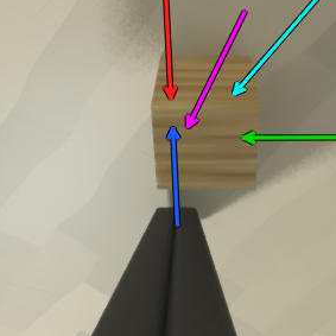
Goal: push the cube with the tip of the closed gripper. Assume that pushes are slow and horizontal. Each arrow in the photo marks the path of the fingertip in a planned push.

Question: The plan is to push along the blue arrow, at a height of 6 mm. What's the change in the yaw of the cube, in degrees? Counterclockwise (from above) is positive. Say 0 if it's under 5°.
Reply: -12
